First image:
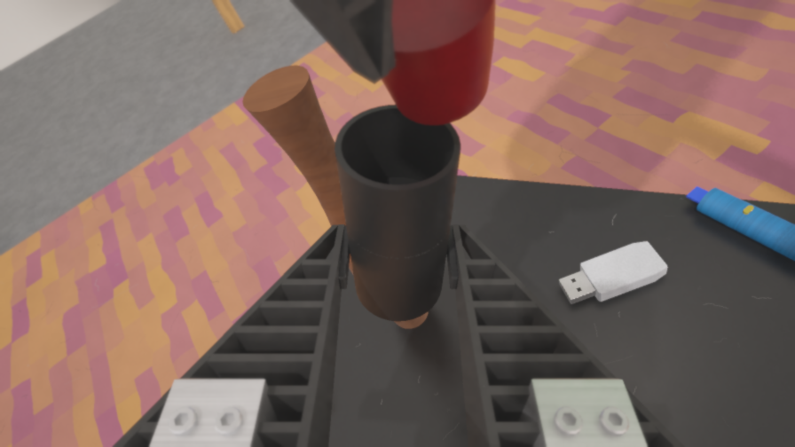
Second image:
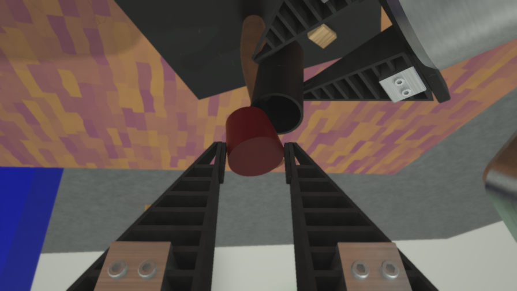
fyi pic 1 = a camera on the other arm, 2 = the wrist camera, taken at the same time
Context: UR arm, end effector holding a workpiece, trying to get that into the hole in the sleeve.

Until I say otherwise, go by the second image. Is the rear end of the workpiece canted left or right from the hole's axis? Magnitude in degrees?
right, 18°

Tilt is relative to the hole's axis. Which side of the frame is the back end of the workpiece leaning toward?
Right

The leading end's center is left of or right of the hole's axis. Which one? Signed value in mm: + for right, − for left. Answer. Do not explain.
-14.0

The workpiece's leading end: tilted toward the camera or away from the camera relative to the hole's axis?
away

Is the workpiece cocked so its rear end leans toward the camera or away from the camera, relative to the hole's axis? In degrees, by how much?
toward, 2°

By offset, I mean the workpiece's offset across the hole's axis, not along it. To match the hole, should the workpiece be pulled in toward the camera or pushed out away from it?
Pulled in

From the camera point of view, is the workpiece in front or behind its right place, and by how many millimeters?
Behind, 1.6 mm
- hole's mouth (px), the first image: (397,143)
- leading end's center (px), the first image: (439,85)
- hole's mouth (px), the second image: (276,115)
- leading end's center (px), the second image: (246,123)
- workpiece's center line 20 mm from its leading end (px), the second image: (255,152)
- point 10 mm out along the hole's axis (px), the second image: (274,128)
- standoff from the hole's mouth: 7.7 mm
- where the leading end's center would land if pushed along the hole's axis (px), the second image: (248,113)
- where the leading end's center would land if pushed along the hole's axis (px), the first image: (437,113)

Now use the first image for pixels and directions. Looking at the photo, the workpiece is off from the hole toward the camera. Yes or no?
No
